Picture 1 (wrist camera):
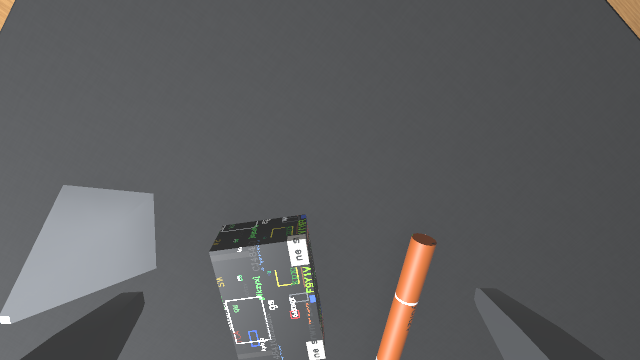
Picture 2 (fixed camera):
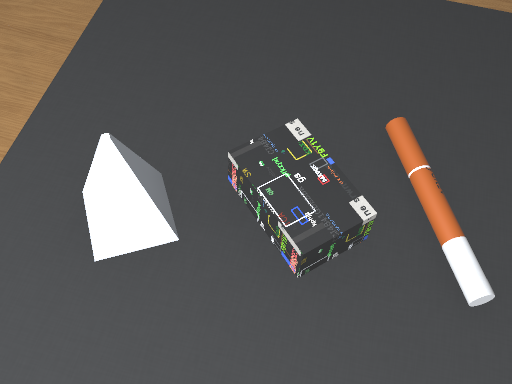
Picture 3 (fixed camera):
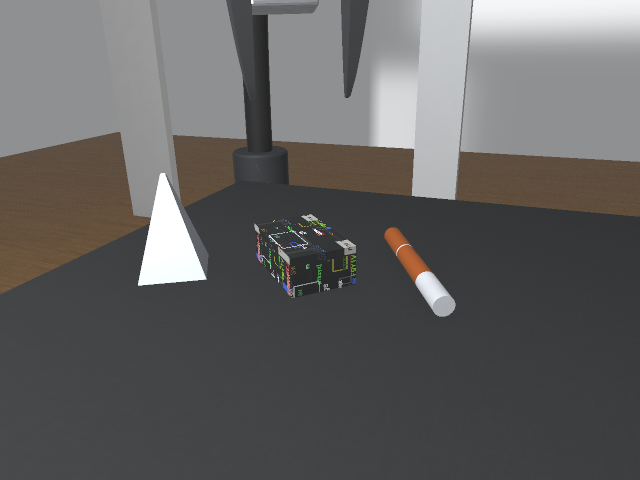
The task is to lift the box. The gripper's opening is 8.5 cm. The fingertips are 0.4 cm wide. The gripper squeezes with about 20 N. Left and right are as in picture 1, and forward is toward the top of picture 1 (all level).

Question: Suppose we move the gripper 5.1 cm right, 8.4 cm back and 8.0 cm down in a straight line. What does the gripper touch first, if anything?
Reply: Nothing
